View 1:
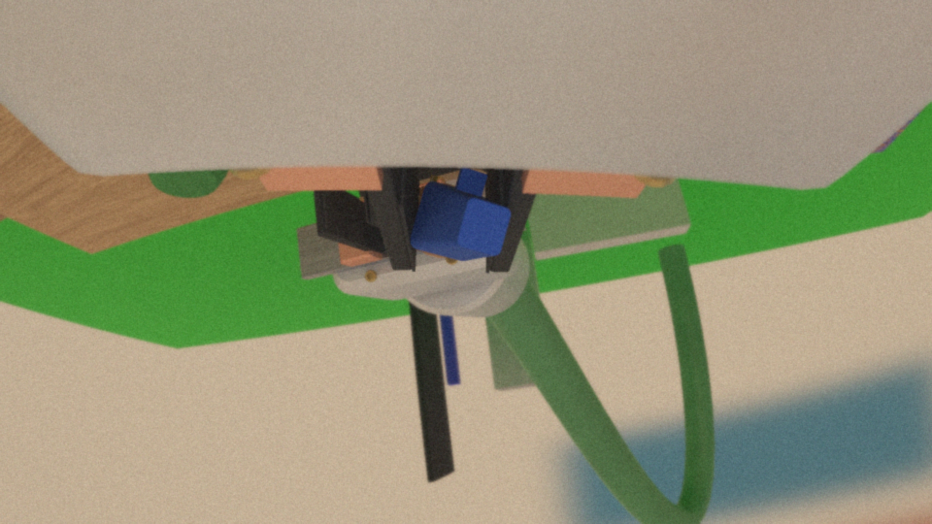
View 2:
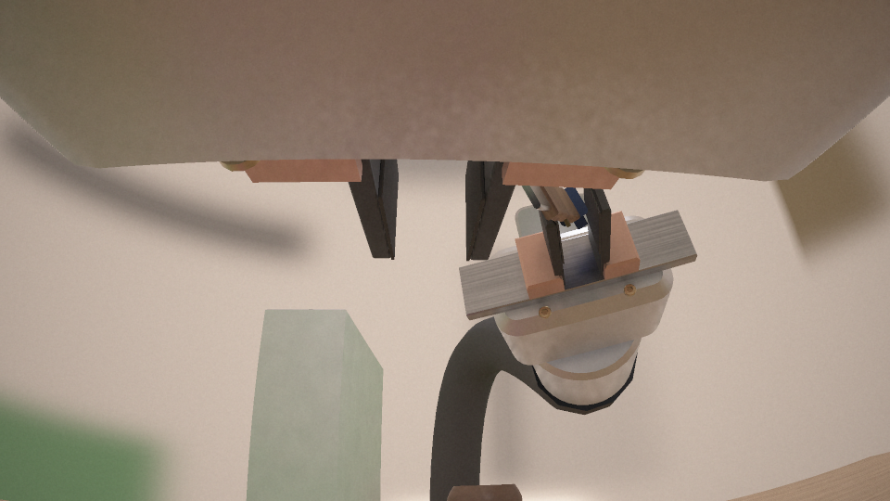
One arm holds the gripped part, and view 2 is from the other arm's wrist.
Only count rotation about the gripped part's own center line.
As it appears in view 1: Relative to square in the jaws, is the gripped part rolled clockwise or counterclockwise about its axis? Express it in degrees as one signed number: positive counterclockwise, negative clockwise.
-15

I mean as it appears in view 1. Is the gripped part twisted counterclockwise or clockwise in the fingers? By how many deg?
Clockwise, 15 degrees
